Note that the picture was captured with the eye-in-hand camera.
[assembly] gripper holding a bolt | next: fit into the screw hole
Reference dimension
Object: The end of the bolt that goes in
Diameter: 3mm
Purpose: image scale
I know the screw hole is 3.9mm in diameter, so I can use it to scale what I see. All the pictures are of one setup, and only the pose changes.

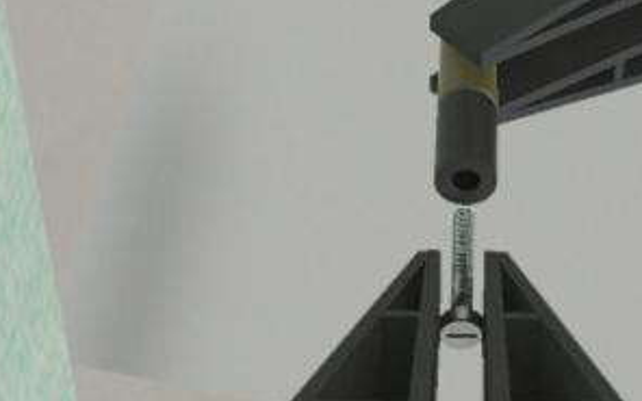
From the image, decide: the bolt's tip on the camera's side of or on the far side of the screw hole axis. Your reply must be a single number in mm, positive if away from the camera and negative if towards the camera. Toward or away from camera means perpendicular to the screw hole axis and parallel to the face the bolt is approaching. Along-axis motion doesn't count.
+4.8

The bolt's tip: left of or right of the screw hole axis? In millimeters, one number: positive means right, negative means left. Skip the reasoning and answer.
-0.2

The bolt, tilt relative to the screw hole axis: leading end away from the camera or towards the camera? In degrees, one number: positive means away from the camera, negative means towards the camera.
0

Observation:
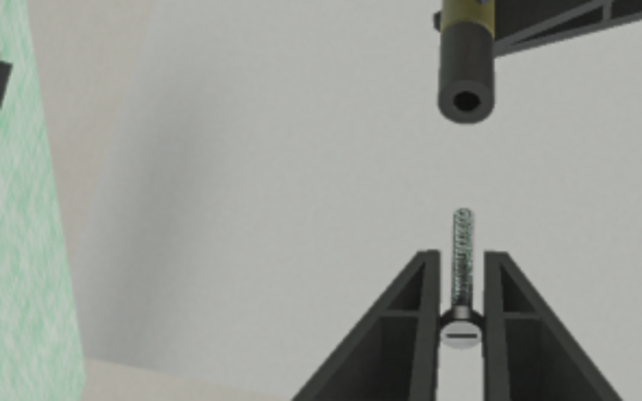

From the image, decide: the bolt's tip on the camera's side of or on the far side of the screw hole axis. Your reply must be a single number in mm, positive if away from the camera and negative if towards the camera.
0.0

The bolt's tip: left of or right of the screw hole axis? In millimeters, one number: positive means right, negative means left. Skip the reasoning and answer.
0.0

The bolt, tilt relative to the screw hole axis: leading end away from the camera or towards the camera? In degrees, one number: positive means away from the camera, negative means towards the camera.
0

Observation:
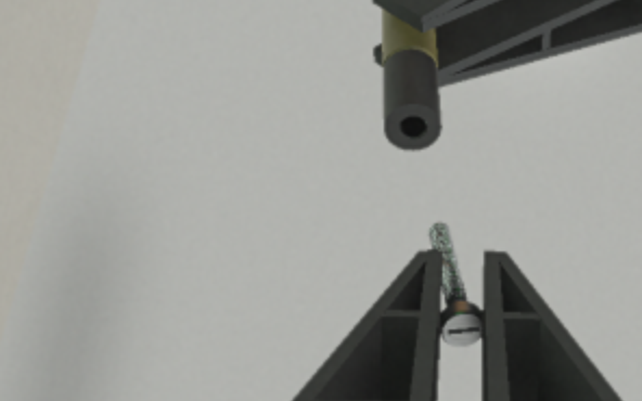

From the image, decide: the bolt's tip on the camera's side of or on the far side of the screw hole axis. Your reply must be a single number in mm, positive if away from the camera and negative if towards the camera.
+1.9

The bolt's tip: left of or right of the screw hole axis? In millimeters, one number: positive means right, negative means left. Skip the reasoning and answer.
+2.9

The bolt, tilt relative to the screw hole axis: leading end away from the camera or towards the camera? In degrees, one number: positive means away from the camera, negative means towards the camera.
+5

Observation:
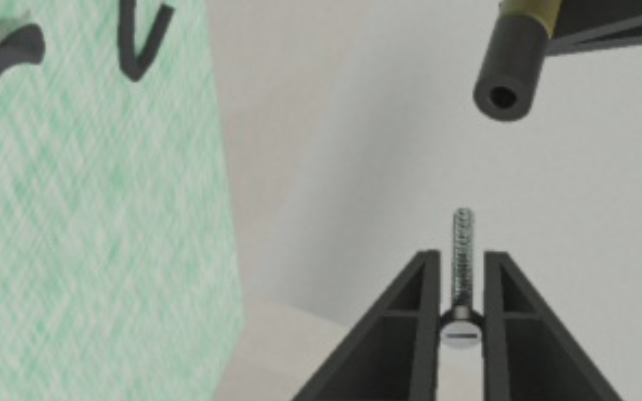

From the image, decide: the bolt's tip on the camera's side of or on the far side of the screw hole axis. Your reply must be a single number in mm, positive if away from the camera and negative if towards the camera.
+7.8

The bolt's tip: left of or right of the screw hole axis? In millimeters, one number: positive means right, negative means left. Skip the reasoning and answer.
-0.5

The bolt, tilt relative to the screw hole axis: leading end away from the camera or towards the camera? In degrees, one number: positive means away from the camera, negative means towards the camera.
+3

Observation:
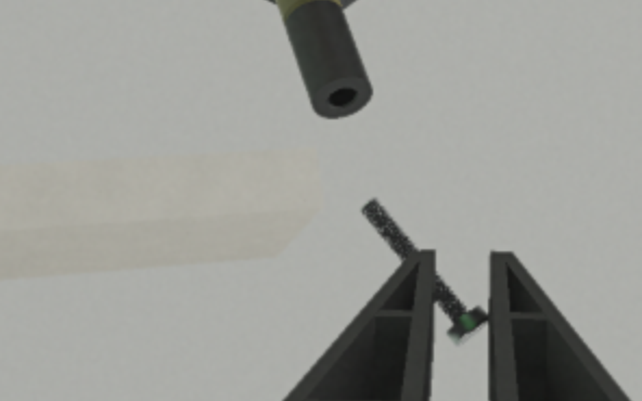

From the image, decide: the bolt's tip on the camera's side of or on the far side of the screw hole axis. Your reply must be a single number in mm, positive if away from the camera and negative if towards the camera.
+1.6

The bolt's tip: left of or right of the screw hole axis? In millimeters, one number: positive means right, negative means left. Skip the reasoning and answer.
-1.6

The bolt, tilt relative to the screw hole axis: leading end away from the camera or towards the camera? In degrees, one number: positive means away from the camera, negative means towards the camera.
-20

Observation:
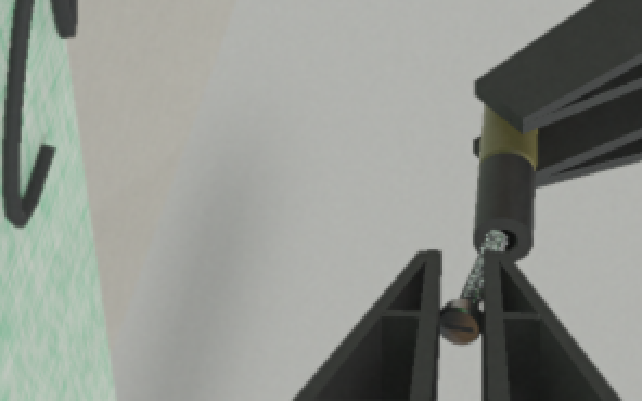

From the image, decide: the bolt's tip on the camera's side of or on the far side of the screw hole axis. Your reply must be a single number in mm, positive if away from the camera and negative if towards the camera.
-4.3

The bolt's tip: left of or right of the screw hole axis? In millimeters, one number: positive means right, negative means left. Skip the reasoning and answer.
-0.9

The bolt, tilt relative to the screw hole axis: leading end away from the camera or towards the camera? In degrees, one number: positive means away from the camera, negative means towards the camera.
+10

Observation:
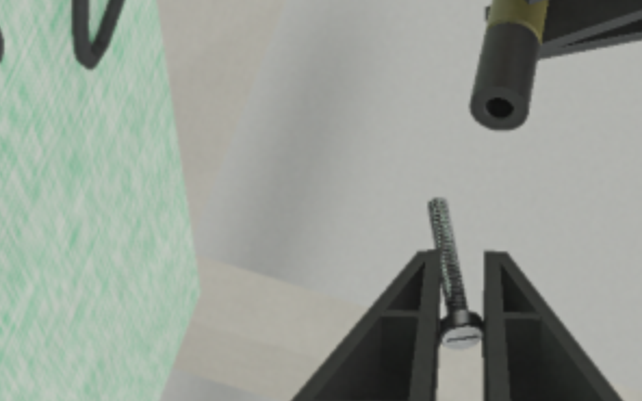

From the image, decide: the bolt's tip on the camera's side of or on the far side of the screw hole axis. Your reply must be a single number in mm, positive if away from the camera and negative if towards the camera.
+2.9

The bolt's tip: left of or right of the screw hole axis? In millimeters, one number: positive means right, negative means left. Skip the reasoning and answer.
-5.7

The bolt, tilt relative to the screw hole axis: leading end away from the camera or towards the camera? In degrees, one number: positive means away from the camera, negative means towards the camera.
-3

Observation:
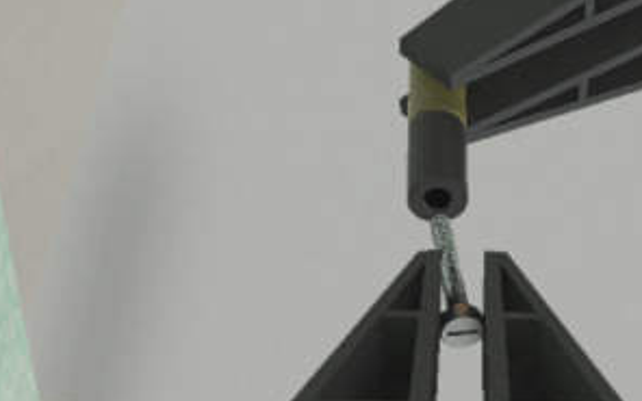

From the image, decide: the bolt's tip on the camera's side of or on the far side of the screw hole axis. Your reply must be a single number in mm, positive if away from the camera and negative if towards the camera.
-0.1

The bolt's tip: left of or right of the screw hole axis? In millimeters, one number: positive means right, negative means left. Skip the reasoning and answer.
+0.4

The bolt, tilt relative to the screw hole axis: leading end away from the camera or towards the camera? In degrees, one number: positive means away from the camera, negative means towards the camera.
+4
